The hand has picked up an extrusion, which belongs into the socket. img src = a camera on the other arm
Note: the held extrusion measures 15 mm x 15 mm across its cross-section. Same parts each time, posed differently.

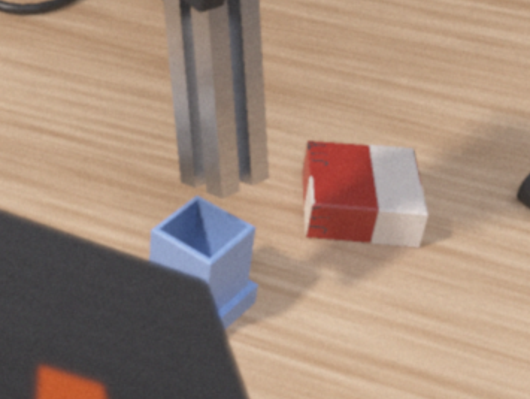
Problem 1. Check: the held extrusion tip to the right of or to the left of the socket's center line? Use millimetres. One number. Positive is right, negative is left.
3.9

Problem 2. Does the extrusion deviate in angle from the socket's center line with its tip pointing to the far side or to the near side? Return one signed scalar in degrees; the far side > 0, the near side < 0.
-15
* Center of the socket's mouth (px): (203, 227)
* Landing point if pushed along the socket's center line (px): (218, 232)
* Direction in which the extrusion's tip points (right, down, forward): [0.13, 0.91, 0.40]

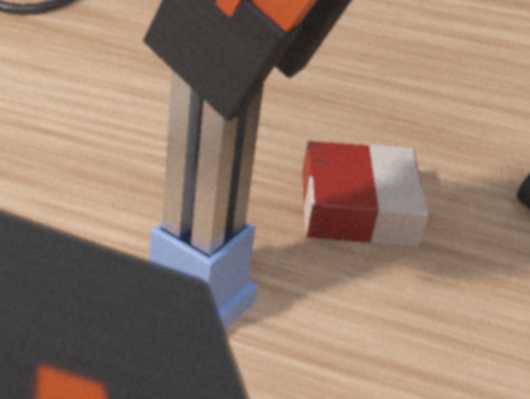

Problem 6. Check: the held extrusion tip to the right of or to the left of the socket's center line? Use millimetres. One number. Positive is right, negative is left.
0.0

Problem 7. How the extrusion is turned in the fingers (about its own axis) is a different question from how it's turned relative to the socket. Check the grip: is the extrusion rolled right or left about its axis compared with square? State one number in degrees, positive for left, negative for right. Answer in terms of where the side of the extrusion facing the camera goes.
0

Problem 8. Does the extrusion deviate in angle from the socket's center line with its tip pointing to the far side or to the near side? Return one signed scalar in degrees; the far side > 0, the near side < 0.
0
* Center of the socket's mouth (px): (203, 227)
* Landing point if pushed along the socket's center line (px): (203, 227)
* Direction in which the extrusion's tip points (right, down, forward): [0.01, 0.77, 0.64]

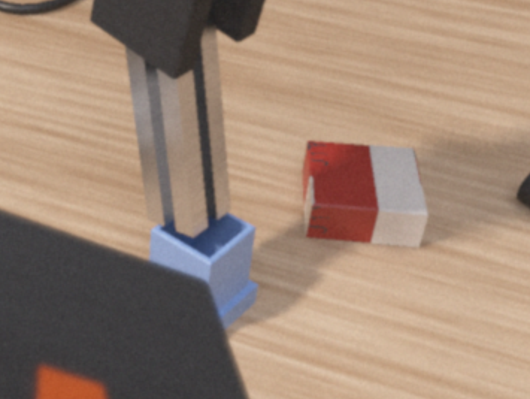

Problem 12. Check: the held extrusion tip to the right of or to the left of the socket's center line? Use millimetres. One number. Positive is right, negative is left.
-3.9

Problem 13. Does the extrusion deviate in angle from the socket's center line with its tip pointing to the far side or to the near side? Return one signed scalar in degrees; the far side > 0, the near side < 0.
-8
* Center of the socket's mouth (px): (203, 227)
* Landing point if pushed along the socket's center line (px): (188, 220)
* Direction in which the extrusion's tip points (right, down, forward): [0.15, 0.86, 0.49]

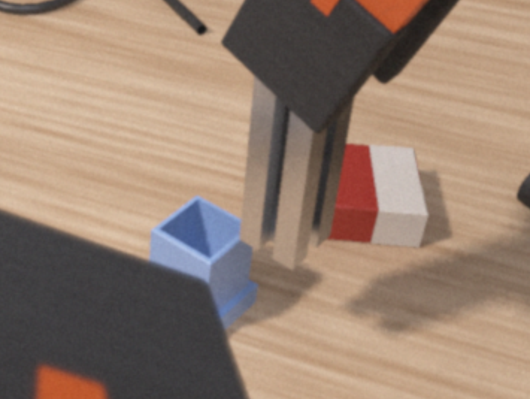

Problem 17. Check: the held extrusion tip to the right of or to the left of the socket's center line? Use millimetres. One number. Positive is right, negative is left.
19.6

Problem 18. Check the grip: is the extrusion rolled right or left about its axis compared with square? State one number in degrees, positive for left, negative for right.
0

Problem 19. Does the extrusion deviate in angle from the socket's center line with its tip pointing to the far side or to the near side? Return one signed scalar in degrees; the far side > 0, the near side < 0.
2
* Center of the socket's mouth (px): (203, 227)
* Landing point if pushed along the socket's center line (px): (279, 269)
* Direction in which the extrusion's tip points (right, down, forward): [0.04, 0.75, 0.66]

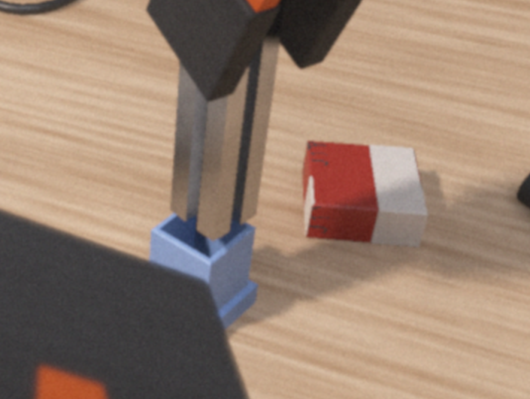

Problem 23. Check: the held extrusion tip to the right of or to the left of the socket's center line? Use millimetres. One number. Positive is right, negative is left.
1.9

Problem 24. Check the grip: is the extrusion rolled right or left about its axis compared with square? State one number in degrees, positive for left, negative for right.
-9

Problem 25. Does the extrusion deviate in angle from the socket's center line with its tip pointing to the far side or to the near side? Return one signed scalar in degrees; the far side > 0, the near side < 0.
0
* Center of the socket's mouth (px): (203, 227)
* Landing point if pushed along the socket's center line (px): (210, 231)
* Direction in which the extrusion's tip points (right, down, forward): [0.01, 0.77, 0.64]

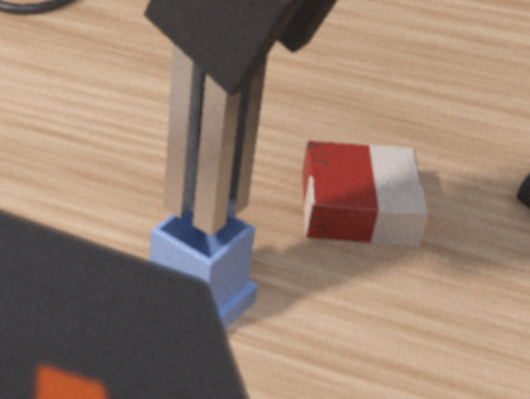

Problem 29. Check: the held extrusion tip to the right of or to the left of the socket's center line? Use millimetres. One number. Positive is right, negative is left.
0.0

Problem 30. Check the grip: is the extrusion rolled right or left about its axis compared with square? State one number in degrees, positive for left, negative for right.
0

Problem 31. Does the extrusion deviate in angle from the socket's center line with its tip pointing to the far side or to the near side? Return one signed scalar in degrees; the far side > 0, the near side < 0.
0
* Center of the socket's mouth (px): (203, 227)
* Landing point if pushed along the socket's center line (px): (203, 227)
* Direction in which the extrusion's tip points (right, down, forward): [0.01, 0.77, 0.64]

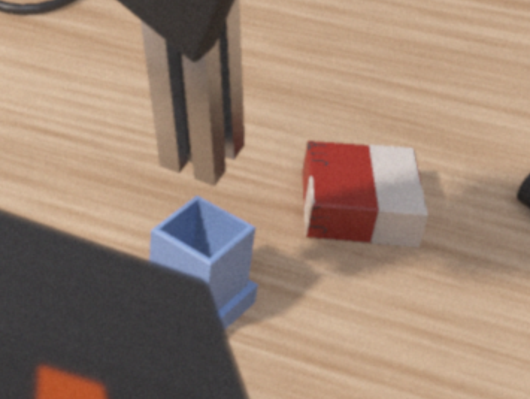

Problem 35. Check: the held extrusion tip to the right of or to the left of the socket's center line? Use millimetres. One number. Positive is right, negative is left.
-1.9

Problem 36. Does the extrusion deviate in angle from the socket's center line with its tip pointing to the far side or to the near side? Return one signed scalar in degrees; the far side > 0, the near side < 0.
9
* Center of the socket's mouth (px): (203, 227)
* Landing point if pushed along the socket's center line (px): (196, 223)
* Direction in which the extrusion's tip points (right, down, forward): [0.15, 0.67, 0.73]

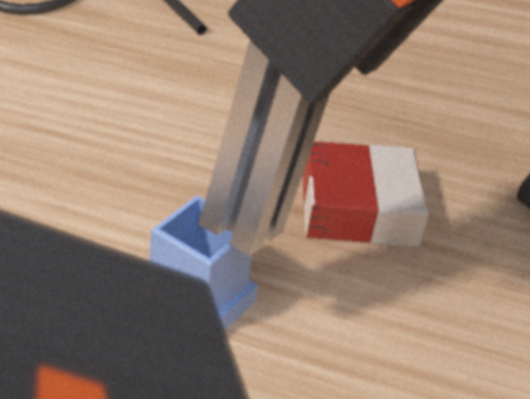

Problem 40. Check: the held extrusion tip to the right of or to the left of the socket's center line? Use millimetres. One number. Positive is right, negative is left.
9.1

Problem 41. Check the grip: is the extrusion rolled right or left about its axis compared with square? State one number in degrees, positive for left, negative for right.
0

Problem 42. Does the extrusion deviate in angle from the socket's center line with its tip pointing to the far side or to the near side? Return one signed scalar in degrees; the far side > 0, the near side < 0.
-6
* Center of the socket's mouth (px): (203, 227)
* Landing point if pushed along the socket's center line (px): (238, 249)
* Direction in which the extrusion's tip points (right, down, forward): [-0.15, 0.81, 0.57]
